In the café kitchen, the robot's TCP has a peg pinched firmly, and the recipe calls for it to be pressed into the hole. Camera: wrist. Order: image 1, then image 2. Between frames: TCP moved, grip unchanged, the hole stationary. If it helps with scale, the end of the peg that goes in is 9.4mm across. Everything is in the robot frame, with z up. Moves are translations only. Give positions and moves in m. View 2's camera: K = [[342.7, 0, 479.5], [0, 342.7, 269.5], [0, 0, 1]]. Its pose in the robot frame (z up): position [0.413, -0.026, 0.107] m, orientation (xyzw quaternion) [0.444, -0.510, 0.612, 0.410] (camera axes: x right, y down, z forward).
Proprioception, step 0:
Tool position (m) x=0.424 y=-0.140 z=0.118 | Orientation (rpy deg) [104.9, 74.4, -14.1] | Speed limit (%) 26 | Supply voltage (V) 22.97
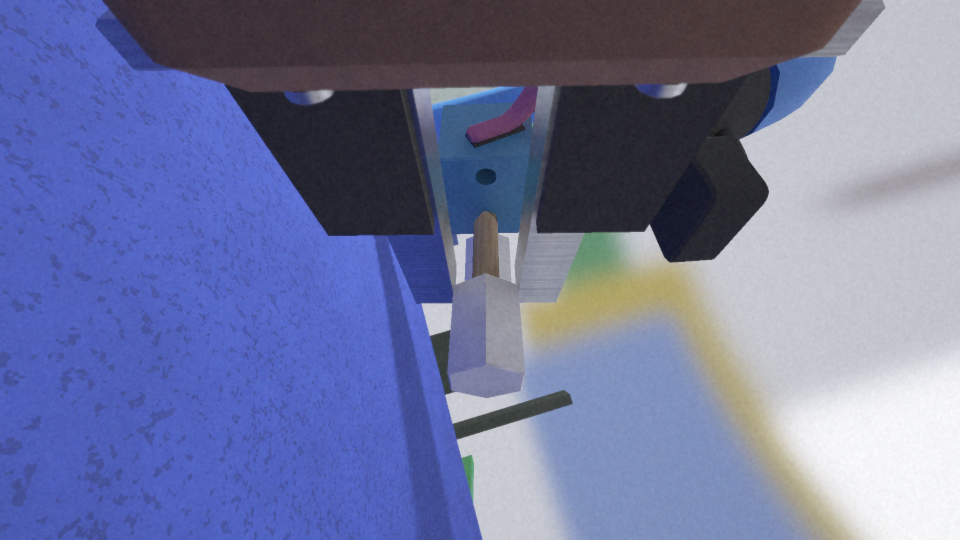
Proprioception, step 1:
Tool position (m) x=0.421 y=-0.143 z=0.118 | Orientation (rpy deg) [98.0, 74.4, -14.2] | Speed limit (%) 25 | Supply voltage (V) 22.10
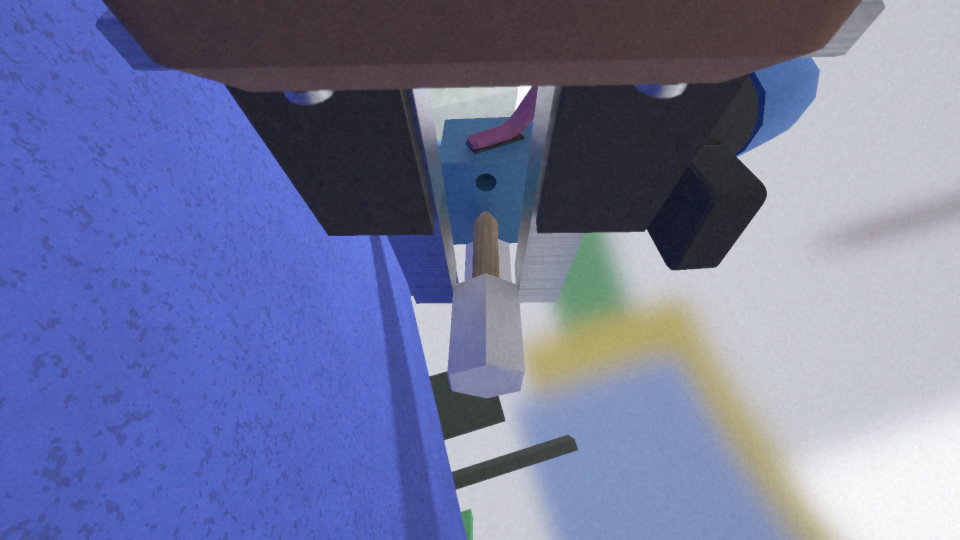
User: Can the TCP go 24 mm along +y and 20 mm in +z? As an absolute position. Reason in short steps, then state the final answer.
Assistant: Now at x=0.421 y=-0.143 z=0.118
Move by x=0.000 y=0.024 z=0.020
x: 0.421 + 0.000 = 0.421
y: -0.143 + 0.024 = -0.119
z: 0.118 + 0.020 = 0.138
Answer: x=0.421 y=-0.119 z=0.138

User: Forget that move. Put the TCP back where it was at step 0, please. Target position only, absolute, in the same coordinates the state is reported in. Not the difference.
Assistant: x=0.424 y=-0.140 z=0.118
